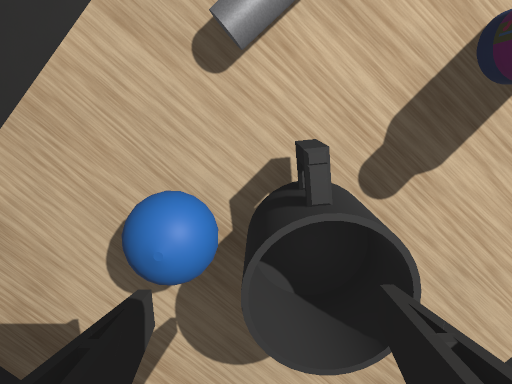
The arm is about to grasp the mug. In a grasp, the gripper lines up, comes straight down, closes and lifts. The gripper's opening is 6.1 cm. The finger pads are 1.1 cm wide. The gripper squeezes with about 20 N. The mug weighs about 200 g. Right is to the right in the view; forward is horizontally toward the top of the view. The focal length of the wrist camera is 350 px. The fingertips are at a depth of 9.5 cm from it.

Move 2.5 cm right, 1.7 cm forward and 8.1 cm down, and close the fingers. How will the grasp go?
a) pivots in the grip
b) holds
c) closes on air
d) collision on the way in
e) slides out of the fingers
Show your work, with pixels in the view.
Open fingertips: (251, 184) and (378, 181)
Their height above the table: 5.7 cm
Way in: clear.
The fingers overlap it by 0.6 cm from their tips.
Width at the pads: 1.2 cm
Once gripped, the pads press on it head-on.
Weight: about 200 g
Center of mass: (315, 250), 4.6 cm horizontally from the middle of where it's gripped
The pads can hold that.
Answer: b

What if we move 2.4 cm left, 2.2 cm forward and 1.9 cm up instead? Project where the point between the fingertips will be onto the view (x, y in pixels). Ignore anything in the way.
(149, 261)
